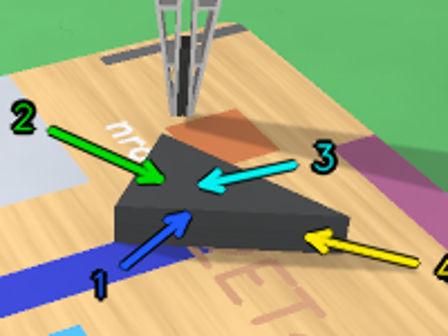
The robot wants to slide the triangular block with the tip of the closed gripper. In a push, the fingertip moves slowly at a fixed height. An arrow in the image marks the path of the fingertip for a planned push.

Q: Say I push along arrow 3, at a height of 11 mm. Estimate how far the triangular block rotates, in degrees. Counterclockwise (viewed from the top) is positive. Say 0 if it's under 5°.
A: 15
